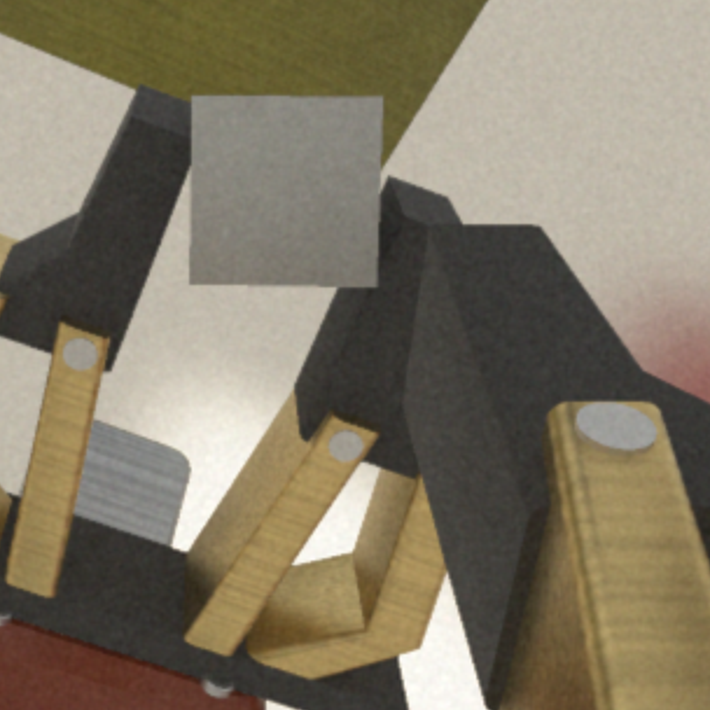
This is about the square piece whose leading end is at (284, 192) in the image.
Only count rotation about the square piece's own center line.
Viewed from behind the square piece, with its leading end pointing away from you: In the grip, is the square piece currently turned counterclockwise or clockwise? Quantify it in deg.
clockwise, 19°
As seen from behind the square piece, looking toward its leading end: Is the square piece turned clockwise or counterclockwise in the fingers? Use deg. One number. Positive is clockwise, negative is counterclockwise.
+19
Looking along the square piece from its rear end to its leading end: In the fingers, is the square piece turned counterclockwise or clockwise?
clockwise
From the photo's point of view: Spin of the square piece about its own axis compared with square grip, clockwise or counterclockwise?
counterclockwise
